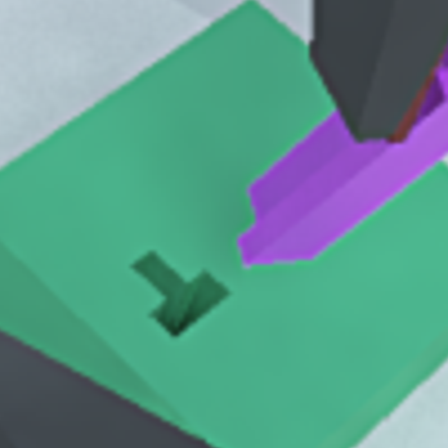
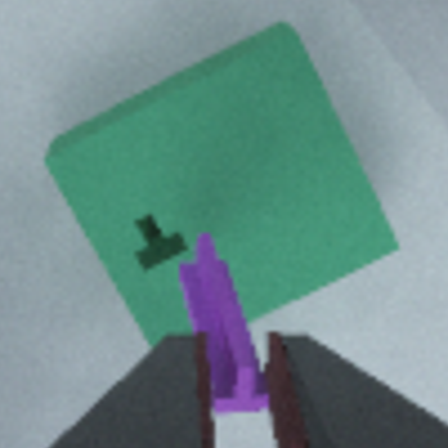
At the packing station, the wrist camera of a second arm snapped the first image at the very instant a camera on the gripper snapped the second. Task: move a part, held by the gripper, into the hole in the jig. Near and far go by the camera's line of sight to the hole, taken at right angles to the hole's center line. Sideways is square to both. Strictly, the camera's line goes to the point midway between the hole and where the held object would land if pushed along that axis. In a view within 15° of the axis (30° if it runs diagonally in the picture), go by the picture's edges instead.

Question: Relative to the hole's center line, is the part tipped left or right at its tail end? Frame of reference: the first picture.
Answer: right
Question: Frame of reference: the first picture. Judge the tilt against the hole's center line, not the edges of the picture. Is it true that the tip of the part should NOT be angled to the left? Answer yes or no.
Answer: yes
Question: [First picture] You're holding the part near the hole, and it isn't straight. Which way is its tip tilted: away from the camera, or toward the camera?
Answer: away
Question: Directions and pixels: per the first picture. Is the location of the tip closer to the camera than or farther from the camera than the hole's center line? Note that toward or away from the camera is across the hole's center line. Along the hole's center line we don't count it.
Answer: farther
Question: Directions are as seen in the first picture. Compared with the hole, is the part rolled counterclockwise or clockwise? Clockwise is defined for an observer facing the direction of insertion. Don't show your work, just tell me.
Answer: clockwise
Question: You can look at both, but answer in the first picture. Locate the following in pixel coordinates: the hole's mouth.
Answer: (172, 286)
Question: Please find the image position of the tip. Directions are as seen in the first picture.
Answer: (267, 224)
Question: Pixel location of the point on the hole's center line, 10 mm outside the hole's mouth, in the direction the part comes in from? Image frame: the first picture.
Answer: (196, 231)
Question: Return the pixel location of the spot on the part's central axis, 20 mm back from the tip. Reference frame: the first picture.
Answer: (365, 142)
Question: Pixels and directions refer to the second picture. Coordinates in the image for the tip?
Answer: (202, 254)
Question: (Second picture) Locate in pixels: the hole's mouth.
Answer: (154, 238)
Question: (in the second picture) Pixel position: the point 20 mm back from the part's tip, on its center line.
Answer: (222, 320)
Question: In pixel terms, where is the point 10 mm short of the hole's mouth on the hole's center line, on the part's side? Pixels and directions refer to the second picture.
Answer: (155, 255)
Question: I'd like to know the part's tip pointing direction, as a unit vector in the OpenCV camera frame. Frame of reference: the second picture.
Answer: [-0.14, -0.57, 0.81]
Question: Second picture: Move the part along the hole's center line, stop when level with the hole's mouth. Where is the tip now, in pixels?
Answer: (200, 238)
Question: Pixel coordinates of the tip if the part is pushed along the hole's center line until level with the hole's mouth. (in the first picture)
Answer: (242, 275)
